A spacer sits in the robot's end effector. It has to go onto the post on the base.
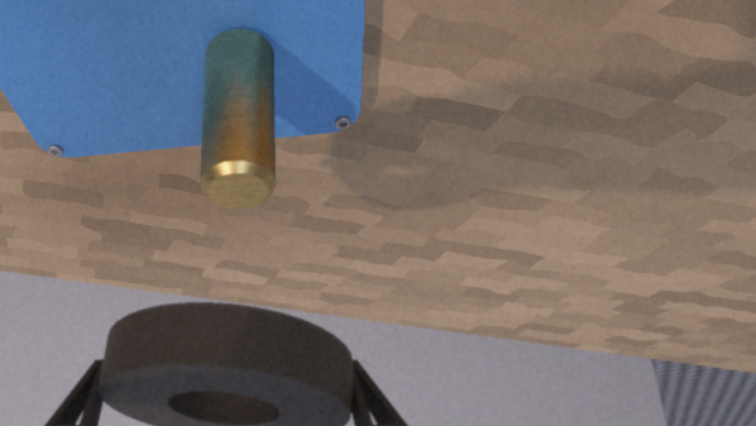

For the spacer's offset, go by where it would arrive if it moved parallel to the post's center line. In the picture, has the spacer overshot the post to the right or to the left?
It has overshot to the left.

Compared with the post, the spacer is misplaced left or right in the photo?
Left

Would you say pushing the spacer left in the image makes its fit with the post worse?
Yes

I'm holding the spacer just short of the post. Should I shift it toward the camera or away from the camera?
I should shift it away from the camera.

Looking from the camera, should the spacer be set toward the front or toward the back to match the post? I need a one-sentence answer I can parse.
It should be set toward the back.

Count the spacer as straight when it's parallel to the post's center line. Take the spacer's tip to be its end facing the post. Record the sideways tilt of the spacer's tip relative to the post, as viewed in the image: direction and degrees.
Right, 5°

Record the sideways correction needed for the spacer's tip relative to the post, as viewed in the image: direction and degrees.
Left, 5°
